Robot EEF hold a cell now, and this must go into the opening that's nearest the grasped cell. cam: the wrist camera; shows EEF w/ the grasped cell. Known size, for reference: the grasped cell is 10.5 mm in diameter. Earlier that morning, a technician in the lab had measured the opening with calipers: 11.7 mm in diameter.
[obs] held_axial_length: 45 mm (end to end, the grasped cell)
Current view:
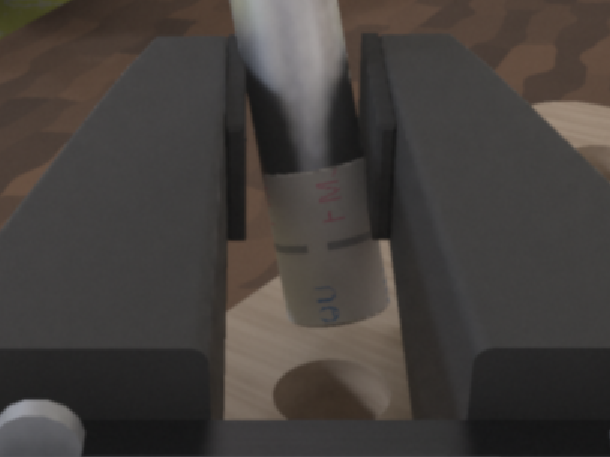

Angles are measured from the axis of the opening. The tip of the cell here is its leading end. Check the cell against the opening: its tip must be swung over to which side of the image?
Left
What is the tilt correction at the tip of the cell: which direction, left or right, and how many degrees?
Left, 7°
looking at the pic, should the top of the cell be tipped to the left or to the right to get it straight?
right
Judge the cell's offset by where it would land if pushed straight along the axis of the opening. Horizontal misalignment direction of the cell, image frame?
right
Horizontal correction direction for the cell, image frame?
left
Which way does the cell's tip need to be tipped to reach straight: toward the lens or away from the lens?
Away from the lens, by 18°.
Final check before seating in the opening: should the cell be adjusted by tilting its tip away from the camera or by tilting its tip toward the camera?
It should be adjusted by tilting its tip 18° away from the camera.
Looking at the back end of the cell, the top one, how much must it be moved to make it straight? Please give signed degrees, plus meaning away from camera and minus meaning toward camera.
-18°
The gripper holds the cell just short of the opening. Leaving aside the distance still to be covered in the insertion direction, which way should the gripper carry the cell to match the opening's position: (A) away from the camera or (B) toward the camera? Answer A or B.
B
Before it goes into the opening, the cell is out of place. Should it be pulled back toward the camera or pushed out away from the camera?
Pulled back
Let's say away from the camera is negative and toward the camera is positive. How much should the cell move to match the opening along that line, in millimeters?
+5 mm
